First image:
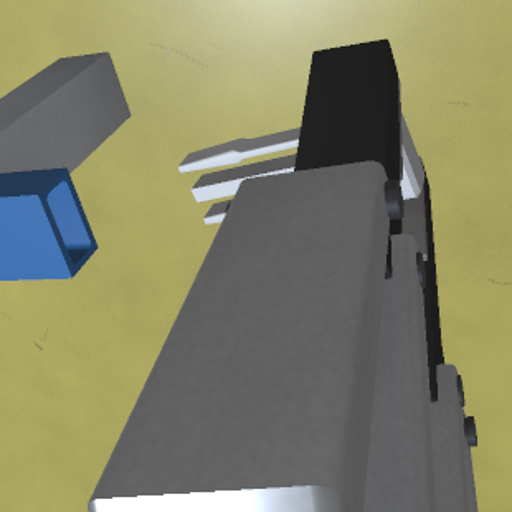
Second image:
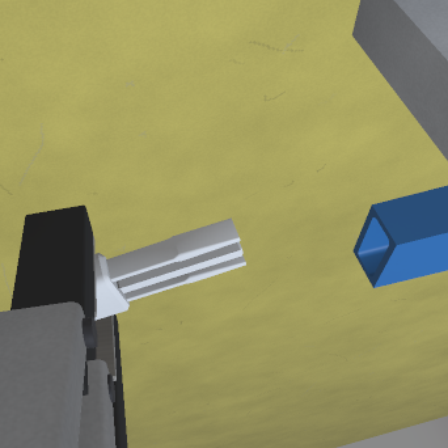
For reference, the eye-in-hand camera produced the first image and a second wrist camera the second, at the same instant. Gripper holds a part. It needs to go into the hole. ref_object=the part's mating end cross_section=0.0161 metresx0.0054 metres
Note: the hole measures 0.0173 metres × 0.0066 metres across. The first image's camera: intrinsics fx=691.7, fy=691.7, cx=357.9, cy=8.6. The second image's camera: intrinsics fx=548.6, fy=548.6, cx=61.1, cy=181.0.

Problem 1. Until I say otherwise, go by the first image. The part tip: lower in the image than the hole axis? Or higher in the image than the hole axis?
higher

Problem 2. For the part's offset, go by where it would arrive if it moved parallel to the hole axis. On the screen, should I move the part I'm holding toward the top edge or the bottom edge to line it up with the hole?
bottom

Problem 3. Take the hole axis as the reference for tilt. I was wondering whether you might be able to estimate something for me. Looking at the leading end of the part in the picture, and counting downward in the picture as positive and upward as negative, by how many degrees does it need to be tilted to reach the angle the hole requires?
-7°

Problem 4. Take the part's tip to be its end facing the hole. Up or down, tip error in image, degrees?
Down 7°

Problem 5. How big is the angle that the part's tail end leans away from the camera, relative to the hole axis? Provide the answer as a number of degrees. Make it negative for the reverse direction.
-5

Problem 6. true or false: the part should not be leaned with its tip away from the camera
true

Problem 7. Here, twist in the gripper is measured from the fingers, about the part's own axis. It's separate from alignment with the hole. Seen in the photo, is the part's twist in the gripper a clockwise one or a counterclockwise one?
It's a clockwise twist.

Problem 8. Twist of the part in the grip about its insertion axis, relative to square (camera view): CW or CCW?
CW

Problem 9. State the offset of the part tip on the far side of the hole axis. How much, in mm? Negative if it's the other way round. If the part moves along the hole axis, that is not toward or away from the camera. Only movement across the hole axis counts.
8

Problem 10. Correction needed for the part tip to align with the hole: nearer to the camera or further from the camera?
nearer

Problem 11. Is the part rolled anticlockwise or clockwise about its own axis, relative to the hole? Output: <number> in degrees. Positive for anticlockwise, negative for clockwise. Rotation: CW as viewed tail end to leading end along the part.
0
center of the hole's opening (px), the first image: [69, 222]
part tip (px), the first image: [197, 188]
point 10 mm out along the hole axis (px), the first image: [110, 220]
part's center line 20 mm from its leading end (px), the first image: [281, 170]
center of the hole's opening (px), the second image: [372, 248]
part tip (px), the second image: [239, 242]
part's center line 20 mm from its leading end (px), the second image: [155, 268]
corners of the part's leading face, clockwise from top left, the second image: [231, 217], [239, 238], [246, 265], [238, 245]
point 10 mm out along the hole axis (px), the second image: [325, 259]
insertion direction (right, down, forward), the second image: [0.96, -0.26, -0.09]
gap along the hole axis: 26 mm
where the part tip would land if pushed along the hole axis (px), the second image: [352, 213]
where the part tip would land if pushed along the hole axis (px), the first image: [94, 196]

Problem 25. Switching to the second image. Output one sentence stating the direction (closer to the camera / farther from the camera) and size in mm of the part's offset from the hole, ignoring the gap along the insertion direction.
The part is 4 mm farther from the camera.

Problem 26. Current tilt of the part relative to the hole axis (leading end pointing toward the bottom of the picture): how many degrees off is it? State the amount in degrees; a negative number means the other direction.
-3

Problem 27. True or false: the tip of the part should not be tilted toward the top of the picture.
True
